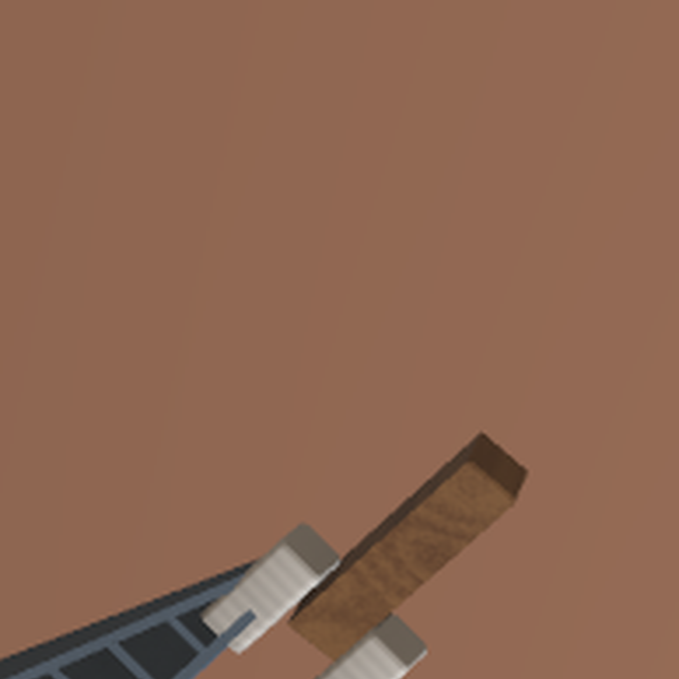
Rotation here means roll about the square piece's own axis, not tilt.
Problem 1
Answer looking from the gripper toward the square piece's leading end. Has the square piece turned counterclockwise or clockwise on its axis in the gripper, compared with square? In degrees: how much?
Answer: Clockwise, 12.6°
